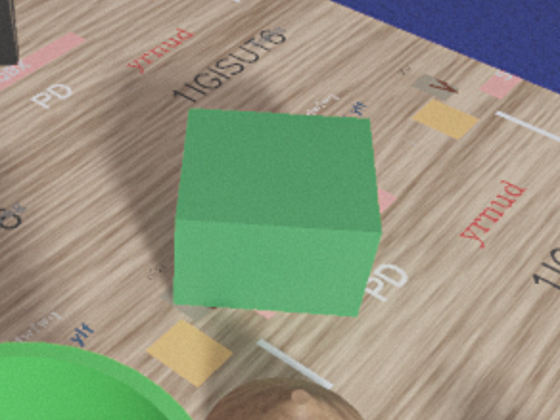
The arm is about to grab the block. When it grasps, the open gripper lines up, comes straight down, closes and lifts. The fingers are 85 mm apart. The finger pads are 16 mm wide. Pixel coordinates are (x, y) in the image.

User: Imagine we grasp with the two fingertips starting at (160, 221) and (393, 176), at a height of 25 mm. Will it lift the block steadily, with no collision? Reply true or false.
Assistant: true
